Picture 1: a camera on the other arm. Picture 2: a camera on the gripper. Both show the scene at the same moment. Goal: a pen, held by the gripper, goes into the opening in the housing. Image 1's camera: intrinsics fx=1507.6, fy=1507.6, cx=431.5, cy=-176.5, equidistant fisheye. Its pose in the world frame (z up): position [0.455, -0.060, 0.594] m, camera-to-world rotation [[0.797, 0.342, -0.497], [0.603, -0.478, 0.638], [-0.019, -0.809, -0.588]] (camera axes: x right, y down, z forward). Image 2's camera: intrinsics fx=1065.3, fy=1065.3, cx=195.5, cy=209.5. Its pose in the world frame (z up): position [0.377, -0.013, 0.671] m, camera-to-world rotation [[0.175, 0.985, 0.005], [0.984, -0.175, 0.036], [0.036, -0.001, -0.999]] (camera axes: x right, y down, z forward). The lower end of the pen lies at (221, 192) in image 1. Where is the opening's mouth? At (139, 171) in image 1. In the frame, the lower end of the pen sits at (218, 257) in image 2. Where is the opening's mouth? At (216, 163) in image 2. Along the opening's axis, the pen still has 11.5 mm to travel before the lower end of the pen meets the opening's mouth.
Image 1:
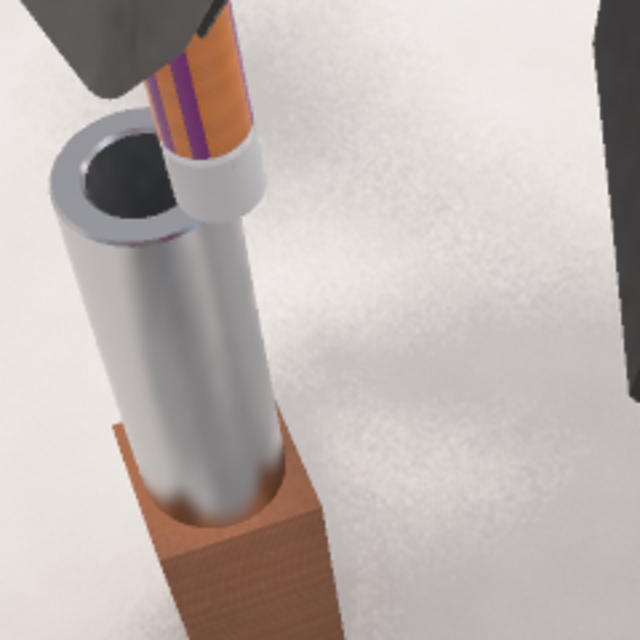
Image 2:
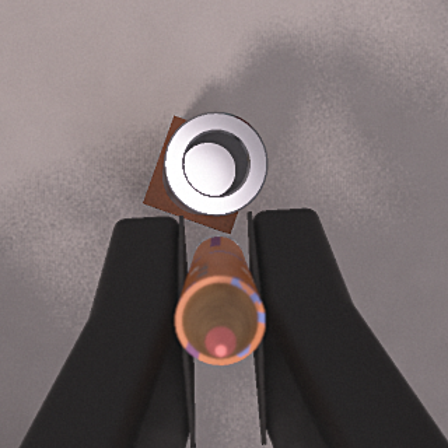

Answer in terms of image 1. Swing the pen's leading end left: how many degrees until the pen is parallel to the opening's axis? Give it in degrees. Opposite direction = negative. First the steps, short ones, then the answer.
Leading end at (221, 192)
10 mm back along its center line: (204, 120)
If it were straight, that would be at (208, 115)
The difference has a component of 4.5 px left
At about 11.87 px/mm, that's 4.5 / 11.87 = 0.4 mm
Its back end leans asin(0.4 / 10) = 2° that way, so its leading end points right
Answer: 2
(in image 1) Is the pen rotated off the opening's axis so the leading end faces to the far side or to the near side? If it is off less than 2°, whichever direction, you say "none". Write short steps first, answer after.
If it were straight, the pen would be seen about 41° from end-on
It's seen about 38° from end-on
Its back end leans 41 - 38 = 3° to the near side, so its leading end points to the far side
Answer: Far side
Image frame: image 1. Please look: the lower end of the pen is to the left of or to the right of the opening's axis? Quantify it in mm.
Right, 7.2 mm
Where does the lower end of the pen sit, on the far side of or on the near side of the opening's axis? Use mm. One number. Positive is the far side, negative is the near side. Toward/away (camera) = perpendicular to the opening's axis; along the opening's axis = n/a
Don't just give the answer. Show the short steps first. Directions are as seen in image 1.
Leading end at (221, 192), opening at (139, 171)
Gap along the axis ≈ 11.5 mm
Pushed straight in, it lands at (236, 269)
Its miss has a component of 114.8 px to the near side
Scale that way ≈ 7.83 px/mm
Offset = 114.8 / 7.83 = 14.7 mm
Answer: -14.7
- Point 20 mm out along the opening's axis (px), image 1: (106, 28)
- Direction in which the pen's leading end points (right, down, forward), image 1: [0.04, 0.77, 0.63]
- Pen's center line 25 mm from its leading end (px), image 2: (218, 270)
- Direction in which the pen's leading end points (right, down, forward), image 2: [0.02, -0.03, 1.00]
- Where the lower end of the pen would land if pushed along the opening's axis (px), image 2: (214, 255)
